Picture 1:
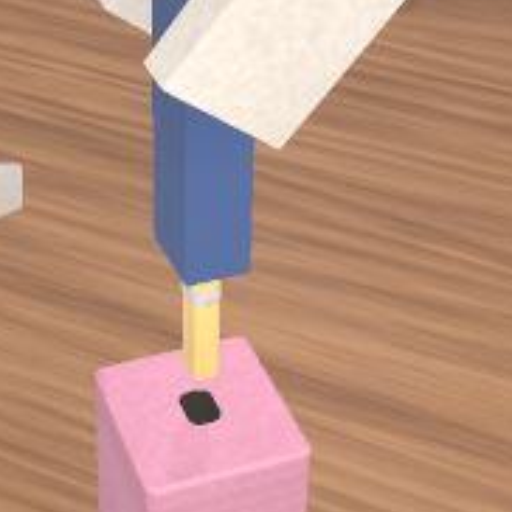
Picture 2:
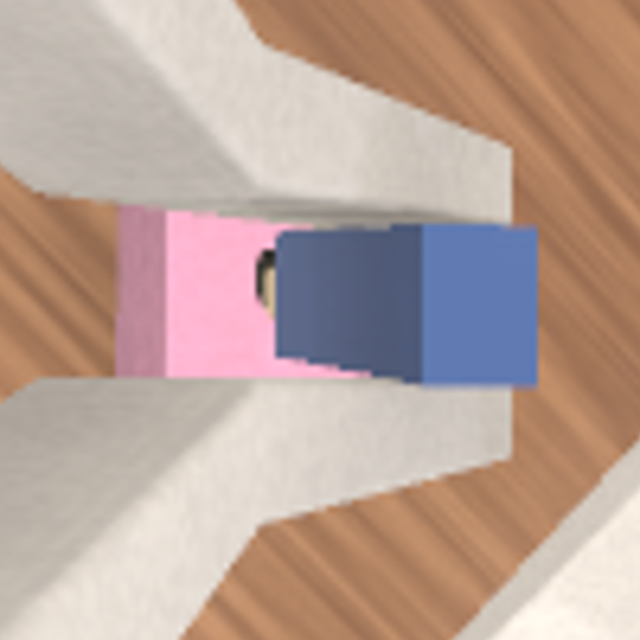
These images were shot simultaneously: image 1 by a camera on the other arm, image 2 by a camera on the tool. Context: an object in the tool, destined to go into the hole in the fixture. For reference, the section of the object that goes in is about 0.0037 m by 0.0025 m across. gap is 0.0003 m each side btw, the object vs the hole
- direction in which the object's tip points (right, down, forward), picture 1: [0.01, 0.88, 0.47]
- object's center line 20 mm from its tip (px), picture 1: (201,169)
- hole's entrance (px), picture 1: (199,407)
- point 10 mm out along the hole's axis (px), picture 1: (201,318)
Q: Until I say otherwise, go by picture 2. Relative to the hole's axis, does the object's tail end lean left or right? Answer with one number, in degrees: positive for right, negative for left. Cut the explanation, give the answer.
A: -0.3
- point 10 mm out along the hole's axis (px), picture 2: (309,273)
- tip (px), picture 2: (284,292)
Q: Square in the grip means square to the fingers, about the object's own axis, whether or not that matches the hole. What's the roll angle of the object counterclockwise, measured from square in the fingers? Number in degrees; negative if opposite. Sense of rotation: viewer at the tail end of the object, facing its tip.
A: 0.0
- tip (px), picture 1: (200,366)
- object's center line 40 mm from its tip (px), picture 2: (429,302)
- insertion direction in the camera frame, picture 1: [0.00, 0.86, 0.50]
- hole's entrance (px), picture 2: (279,279)
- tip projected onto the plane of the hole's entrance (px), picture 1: (199,398)
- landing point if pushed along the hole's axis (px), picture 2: (273,294)
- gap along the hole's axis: 4 mm
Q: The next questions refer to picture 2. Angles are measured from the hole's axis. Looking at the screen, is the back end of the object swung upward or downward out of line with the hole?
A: downward
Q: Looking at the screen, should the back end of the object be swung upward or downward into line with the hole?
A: upward
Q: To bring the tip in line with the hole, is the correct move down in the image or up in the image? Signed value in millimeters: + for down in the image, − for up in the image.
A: -1
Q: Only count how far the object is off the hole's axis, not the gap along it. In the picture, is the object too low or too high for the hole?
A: It's too low in the picture.
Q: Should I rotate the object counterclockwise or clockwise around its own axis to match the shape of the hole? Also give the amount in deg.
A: clockwise, 0.9°
